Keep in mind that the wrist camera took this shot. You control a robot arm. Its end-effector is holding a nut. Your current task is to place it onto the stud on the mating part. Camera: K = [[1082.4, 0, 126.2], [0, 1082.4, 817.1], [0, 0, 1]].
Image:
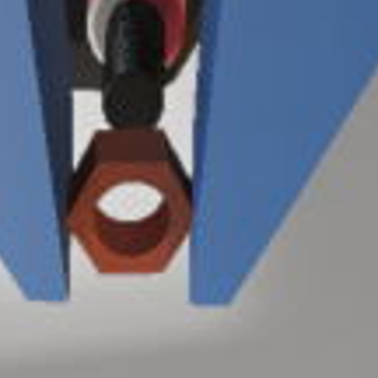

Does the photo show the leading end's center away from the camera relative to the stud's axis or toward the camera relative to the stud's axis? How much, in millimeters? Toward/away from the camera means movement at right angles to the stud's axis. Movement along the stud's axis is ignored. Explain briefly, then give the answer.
Leading end at (129, 185), stud at (132, 106)
Gap along the axis ≈ 13.2 mm
Pushed straight on, it lands at (132, 99)
Its miss has a component of 7.0 px toward the camera
Scale that way ≈ 11.56 px/mm
Offset = 7.0 / 11.56 = 0.6 mm
=> toward, 0.6 mm
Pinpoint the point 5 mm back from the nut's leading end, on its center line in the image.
(131, 220)
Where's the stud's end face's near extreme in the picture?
(134, 72)
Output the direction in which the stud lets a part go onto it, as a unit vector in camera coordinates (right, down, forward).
[0.03, -0.87, 0.49]
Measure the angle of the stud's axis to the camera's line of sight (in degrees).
28°
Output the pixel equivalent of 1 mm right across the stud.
10.9
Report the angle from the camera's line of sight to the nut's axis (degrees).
31°
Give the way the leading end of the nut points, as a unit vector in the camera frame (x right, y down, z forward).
[-0.05, -0.87, 0.49]
